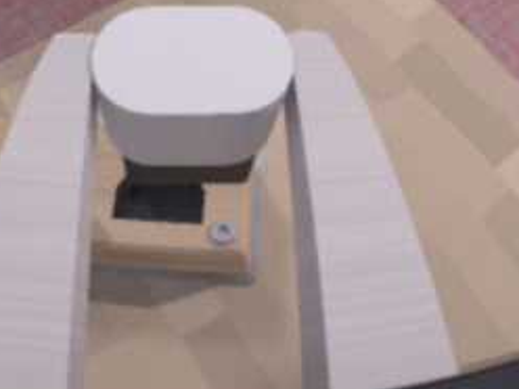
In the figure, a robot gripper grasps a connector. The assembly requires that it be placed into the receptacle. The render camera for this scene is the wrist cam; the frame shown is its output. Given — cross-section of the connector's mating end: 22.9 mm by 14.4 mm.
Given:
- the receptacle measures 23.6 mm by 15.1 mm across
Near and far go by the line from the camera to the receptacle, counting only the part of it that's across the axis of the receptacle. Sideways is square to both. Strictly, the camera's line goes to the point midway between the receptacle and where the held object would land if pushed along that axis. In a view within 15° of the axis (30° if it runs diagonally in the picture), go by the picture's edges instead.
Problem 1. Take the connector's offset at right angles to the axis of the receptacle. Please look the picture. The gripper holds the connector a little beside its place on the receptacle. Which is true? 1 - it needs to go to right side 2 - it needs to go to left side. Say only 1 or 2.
2

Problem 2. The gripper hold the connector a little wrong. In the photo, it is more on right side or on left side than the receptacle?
Right side

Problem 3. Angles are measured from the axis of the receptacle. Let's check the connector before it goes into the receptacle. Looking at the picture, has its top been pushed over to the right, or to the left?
Right

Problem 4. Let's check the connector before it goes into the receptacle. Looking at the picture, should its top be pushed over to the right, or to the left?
Left

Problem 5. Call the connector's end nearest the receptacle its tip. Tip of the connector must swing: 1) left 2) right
2

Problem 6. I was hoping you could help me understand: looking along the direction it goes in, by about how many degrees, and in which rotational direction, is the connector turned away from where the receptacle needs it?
6° counterclockwise

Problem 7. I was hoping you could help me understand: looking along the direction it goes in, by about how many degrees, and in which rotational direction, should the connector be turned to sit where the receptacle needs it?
6° clockwise

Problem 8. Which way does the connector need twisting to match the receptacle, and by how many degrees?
Clockwise, 6°

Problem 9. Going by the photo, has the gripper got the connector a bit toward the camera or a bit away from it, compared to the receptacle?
A bit toward the camera, 7.3 mm.

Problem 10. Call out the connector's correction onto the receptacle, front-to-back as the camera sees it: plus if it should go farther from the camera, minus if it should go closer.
+7.3 mm

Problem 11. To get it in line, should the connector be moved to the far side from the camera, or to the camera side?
To the far side from the camera, 7.3 mm.

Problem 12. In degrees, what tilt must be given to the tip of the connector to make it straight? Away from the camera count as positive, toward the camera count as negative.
-4°

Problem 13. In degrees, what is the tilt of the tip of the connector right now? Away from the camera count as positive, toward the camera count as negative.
+4°
